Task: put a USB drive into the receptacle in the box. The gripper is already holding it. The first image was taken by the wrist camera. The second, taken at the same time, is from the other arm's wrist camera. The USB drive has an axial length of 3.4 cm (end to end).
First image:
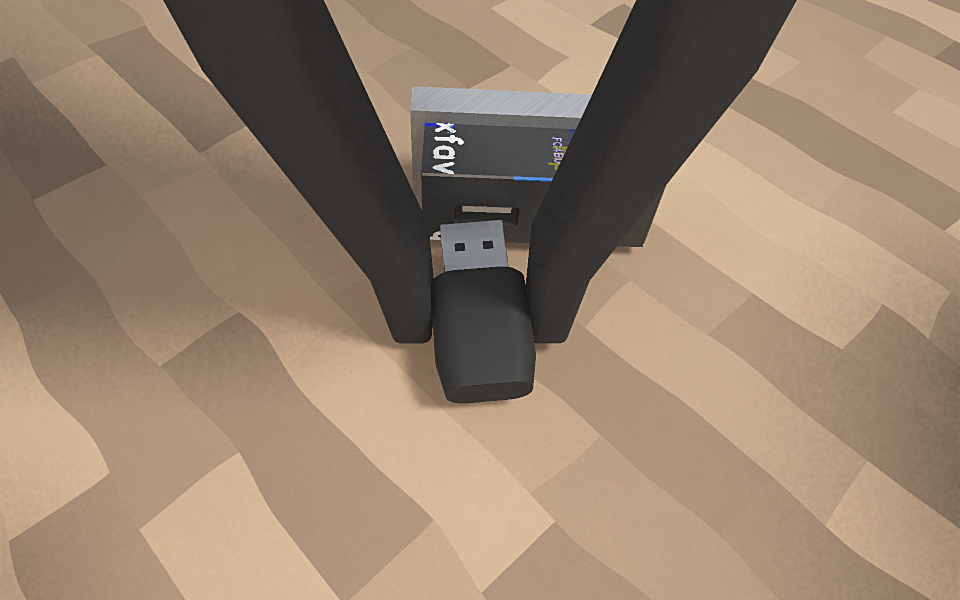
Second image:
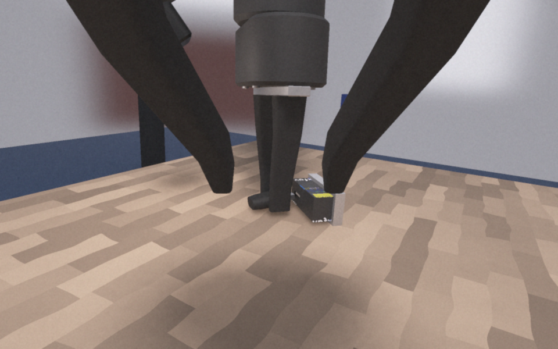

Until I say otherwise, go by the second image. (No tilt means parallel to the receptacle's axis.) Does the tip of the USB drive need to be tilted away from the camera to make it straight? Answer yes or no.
no

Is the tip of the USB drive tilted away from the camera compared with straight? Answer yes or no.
yes

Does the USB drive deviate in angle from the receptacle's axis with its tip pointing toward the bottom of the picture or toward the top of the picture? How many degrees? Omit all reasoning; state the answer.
8.1° up

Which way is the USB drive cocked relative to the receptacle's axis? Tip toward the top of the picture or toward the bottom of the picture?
Up

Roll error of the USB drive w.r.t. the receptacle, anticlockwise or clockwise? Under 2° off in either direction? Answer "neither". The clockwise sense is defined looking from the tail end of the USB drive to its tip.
Anticlockwise

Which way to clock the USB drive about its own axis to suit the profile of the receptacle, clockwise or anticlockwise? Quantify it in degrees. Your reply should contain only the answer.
3.1° clockwise

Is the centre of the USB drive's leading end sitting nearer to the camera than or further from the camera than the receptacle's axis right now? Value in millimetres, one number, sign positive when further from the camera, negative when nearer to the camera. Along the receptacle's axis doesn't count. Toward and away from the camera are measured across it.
2.8

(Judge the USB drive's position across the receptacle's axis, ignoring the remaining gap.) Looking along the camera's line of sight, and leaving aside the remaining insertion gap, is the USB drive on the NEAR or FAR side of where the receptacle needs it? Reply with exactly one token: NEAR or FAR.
FAR
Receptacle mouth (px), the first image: x=486, y=216
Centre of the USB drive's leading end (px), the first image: x=471, y=228
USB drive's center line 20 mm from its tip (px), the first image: x=481, y=318
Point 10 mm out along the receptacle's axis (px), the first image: x=486, y=254
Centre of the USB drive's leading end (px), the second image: x=291, y=194
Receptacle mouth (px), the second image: x=296, y=195
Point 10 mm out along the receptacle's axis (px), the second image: x=284, y=196
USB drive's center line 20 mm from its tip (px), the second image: x=268, y=199
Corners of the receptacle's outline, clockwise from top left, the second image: x=294, y=190, x=299, y=195, x=299, y=201, x=294, y=196
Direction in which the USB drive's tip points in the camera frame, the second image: [0.92, -0.16, 0.36]
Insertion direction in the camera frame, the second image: [0.95, -0.03, 0.30]
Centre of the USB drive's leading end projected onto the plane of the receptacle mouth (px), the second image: x=295, y=194
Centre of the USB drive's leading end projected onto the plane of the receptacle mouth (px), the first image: x=471, y=215
